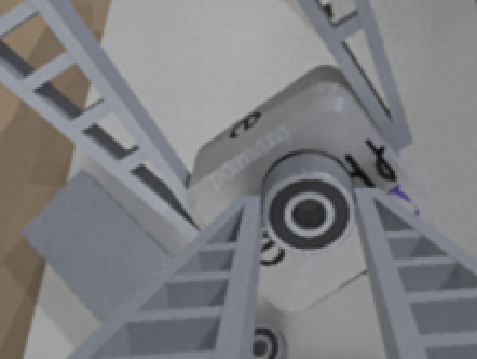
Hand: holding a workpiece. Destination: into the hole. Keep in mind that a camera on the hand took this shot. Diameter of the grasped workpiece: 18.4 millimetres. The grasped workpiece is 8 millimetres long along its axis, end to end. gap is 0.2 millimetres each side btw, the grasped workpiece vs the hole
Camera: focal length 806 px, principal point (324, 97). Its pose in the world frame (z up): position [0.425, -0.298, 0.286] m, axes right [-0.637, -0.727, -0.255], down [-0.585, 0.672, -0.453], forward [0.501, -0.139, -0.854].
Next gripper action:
It's lined up and straight, so push it straight in.
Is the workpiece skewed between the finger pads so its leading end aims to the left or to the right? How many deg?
0.0°
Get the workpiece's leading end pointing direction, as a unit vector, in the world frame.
[0.72, -0.34, -0.61]
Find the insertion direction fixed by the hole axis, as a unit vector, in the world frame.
[0.72, -0.34, -0.61]
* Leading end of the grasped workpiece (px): (308, 194)
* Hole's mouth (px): (307, 190)
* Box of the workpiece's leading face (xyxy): [262, 153, 353, 234]
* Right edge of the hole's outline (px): (353, 187)
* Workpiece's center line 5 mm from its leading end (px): (308, 207)
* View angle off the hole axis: 28.6°
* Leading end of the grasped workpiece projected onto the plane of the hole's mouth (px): (307, 190)
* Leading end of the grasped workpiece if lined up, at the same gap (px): (308, 194)
